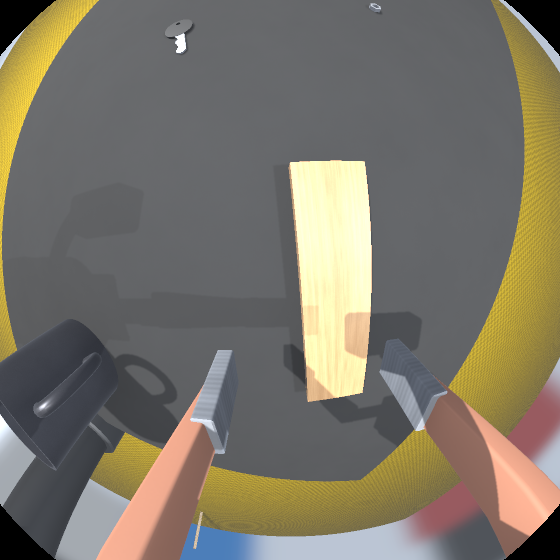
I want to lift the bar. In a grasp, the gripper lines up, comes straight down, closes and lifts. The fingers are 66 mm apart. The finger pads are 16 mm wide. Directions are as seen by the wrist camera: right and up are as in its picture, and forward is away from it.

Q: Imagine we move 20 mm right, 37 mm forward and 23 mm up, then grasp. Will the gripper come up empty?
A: Yes.

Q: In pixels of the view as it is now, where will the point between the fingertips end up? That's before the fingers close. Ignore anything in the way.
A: (337, 303)

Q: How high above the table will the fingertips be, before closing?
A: 15 mm
